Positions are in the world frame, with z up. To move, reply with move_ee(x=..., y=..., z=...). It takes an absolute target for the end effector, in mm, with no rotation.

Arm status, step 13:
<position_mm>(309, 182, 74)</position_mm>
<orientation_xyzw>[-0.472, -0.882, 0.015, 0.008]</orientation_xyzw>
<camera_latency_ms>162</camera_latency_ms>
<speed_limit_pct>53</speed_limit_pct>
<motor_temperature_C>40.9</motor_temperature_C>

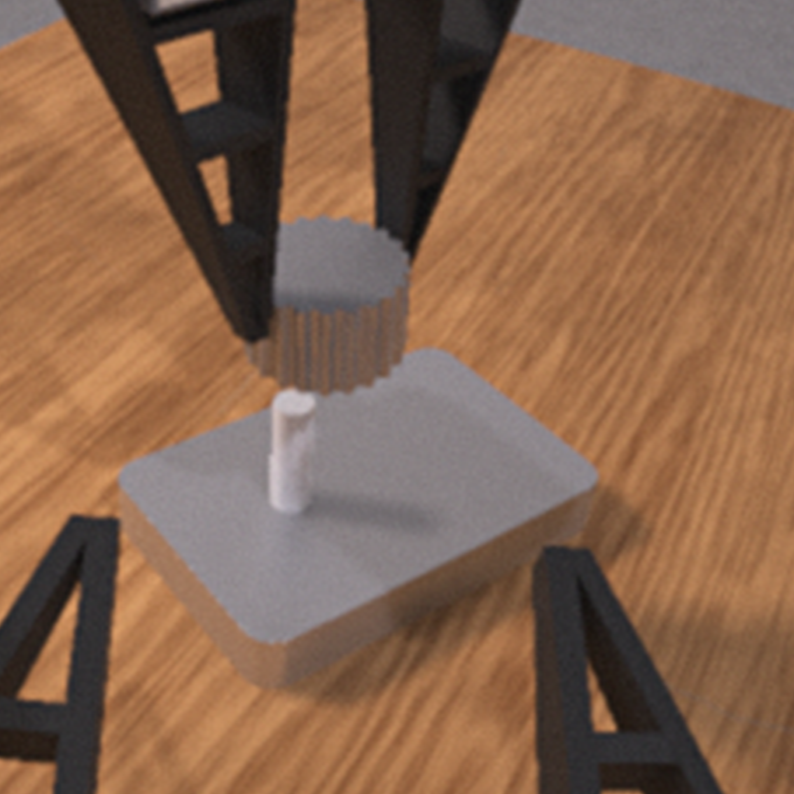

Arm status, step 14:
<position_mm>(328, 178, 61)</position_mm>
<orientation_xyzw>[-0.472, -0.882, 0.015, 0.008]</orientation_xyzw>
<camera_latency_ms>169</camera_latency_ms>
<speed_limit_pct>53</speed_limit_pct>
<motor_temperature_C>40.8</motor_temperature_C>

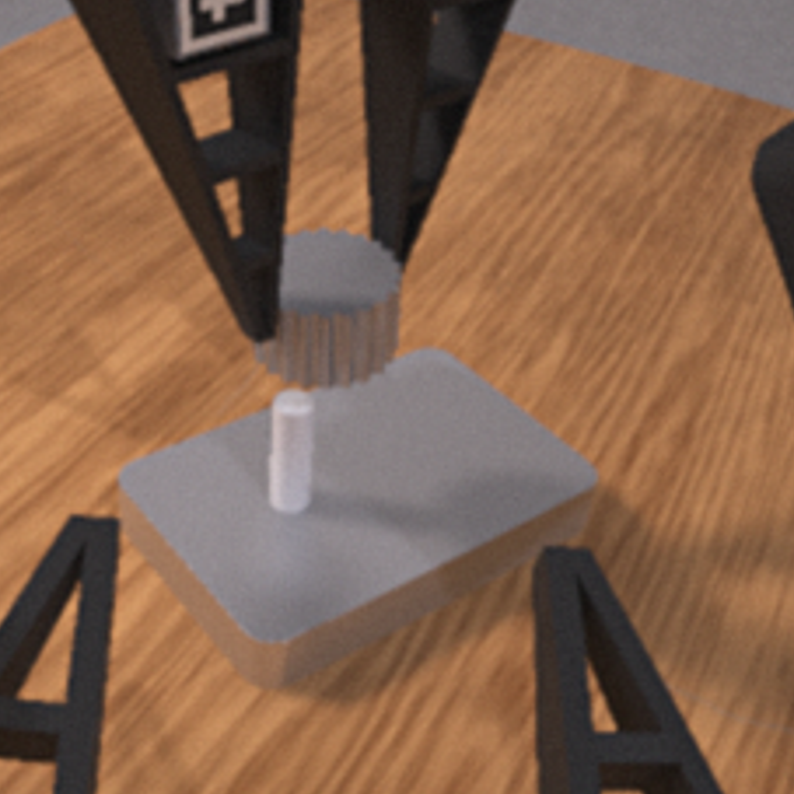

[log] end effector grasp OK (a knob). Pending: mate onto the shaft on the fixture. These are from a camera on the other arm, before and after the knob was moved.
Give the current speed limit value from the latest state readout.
53%

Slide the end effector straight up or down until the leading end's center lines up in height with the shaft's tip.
move_ee(x=328, y=178, z=49)

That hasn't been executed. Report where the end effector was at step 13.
(309, 182, 74)
